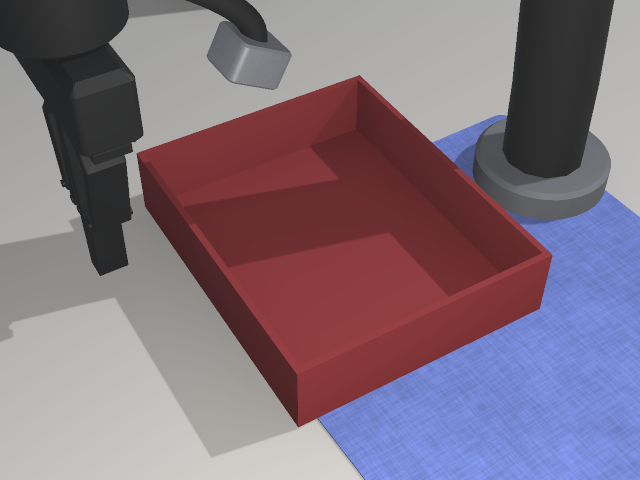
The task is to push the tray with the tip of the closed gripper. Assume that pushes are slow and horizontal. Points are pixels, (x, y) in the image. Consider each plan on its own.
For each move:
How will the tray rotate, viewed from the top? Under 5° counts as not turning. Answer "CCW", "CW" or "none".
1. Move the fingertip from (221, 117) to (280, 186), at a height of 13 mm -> none
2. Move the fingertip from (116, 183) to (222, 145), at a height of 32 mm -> CW
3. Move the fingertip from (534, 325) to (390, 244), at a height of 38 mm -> none
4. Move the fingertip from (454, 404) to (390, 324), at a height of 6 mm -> none
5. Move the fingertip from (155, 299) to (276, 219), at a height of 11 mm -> CW
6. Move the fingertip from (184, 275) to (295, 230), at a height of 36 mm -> none
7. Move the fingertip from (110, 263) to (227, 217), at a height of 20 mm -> CW
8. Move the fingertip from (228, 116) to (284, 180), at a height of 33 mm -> none
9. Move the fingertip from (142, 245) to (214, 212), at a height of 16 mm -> CW
